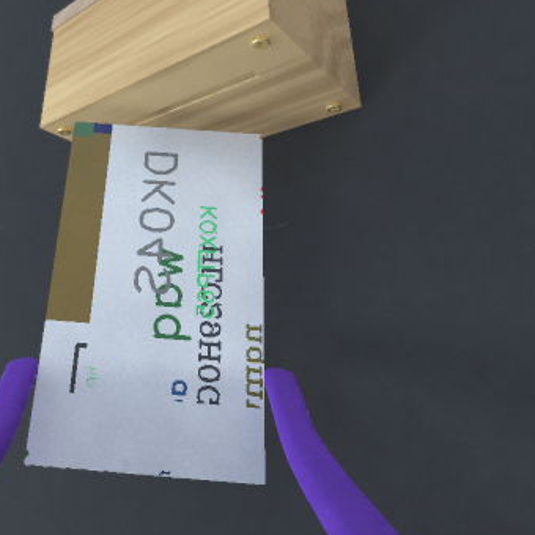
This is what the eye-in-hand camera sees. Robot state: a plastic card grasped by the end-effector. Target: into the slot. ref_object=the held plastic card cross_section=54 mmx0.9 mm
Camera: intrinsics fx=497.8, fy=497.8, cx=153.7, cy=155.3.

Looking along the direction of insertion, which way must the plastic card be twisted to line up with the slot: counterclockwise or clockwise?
counterclockwise

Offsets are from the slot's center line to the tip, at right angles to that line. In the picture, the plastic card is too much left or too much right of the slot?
Too much left

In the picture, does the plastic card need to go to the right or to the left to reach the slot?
It needs to go to the right.

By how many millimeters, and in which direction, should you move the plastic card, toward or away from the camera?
3.0 mm toward the camera

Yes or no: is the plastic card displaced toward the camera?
No

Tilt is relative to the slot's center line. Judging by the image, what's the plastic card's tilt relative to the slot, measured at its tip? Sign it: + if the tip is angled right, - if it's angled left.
2°
